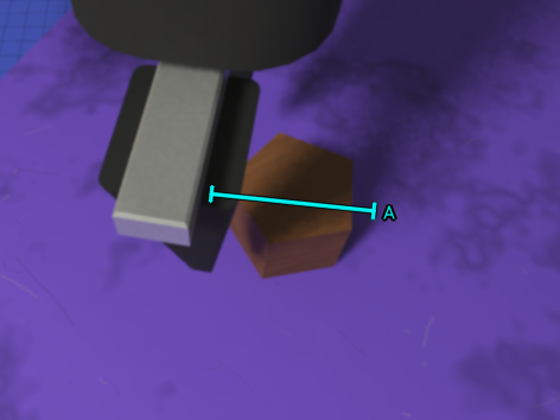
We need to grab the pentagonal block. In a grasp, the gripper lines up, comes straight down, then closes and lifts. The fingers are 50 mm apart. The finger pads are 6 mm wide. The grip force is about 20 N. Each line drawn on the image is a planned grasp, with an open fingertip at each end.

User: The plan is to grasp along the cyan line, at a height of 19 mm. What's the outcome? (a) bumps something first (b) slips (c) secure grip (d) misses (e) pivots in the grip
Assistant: c
